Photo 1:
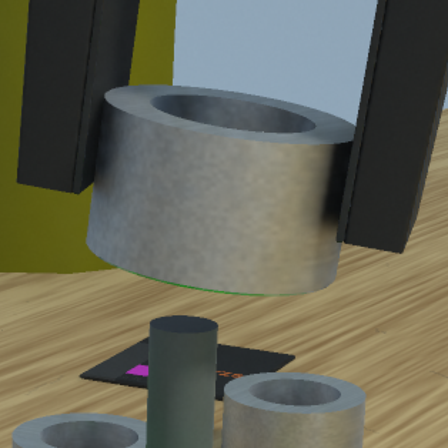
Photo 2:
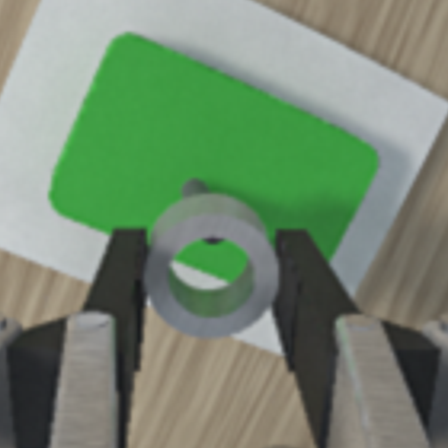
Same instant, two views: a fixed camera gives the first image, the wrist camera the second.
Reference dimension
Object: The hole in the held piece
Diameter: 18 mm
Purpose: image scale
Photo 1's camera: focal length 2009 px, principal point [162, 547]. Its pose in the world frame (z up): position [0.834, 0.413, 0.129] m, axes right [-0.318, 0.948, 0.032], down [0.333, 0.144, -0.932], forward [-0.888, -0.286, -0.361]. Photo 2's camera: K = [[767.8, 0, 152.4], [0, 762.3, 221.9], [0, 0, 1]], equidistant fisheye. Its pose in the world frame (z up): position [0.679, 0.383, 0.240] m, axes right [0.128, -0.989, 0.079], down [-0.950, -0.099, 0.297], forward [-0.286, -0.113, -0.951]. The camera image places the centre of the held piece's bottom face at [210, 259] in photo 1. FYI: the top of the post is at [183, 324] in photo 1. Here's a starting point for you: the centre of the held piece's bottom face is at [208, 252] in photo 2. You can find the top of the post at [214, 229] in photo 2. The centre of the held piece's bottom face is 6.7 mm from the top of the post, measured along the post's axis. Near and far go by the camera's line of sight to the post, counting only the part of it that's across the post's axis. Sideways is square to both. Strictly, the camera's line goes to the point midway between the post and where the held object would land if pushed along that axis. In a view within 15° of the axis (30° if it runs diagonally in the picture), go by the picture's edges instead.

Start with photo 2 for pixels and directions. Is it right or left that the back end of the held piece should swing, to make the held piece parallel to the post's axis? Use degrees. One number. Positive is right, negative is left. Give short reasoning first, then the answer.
Leading end at [208, 252]
10 mm back along its center line: [210, 268]
If it were straight, that would be at [215, 268]
The difference has a component of 4.5 px left
At about 4.68 px/mm, that's 4.5 / 4.68 = 1.0 mm
Its back end leans asin(1.0 / 10) = 6° that way, so its leading end points right
=> 6
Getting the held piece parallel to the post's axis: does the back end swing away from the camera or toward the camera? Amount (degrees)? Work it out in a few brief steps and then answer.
Leading end at [208, 252]
10 mm back along its center line: [210, 268]
If it were straight, that would be at [215, 268]
The difference has a component of 2.0 px toward the camera
At about 4.29 px/mm, that's 2.0 / 4.29 = 0.5 mm
Its back end leans asin(0.5 / 10) = 3° that way, so its leading end points away from the camera
=> Away, 3°
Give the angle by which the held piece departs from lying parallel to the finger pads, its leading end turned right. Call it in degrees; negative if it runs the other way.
0
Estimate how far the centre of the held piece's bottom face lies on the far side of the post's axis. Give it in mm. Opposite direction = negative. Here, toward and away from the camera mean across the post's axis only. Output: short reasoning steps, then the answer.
Photo 2: leading end at [208, 252], post at [214, 229]
Photo 1: leading end at [210, 259], post at [183, 324]
Let g be the gap along the axis, d the offset away from photo 2's camera, and s the offset to the right in photo 2
s ≈ -3.4 mm
In photo 2 it looks 4.2 mm out along the axis: 0.34 g + 0.94 d + 0.03 s = 4.2
In photo 1 it looks 7.2 mm out along the axis: 0.97 g + 0.25 d - 0.07 s = 7.2
Solving: g = 6.6 mm, d = 2.2 mm
=> 2.2
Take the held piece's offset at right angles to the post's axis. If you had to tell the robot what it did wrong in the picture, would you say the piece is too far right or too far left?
I'd say it's too far left.
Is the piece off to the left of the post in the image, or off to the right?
It's off to the left.
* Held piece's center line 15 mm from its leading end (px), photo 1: [231, 124]
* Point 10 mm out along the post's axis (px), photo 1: [187, 234]
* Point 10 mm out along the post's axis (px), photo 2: [220, 243]
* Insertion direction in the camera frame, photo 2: [-0.08, -0.30, 0.95]
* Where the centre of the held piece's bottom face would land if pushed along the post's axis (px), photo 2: [204, 243]
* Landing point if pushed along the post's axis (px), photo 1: [208, 318]
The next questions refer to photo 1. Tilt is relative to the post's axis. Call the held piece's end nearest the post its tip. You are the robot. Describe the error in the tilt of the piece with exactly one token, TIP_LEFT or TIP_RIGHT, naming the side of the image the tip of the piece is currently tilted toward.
TIP_LEFT
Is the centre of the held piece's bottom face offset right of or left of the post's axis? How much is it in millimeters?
Right, 2.7 mm
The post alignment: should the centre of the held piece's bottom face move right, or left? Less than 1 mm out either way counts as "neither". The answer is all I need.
Left
